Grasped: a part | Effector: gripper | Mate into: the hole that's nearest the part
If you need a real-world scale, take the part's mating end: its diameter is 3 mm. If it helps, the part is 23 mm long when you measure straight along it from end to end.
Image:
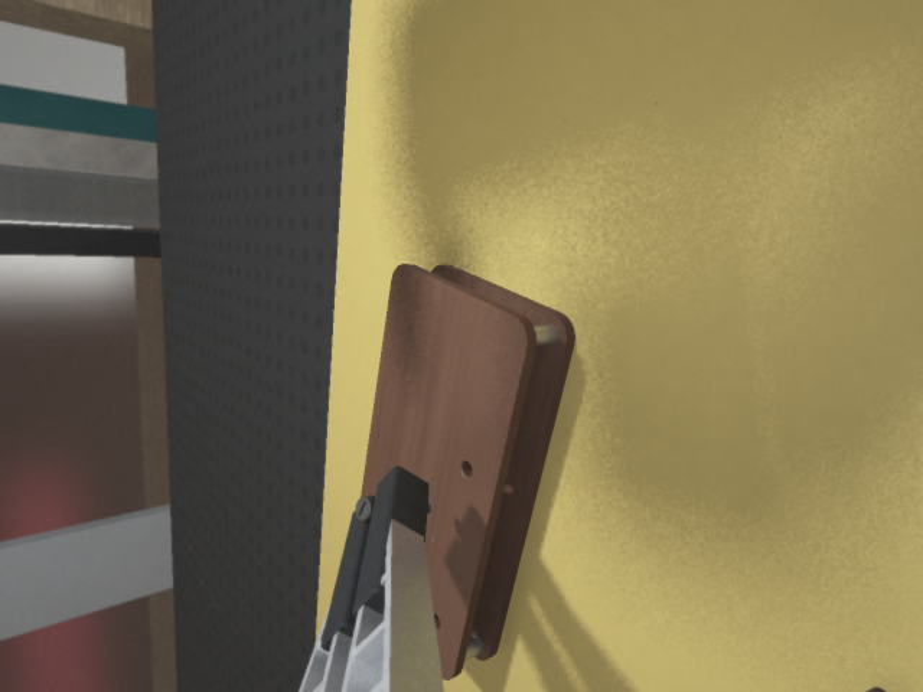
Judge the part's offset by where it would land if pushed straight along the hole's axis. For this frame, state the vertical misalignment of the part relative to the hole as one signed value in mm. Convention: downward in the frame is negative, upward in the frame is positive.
-7 mm
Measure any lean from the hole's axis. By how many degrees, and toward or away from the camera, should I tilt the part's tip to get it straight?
14.2 degrees, toward the camera.
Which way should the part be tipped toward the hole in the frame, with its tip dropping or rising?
rising
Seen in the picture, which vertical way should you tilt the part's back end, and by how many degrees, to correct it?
Down, 11.5°
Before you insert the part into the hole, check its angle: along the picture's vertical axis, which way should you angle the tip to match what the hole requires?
Up
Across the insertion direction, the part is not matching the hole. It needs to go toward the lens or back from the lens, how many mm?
Toward the lens, 9 mm.
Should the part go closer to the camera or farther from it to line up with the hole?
Closer
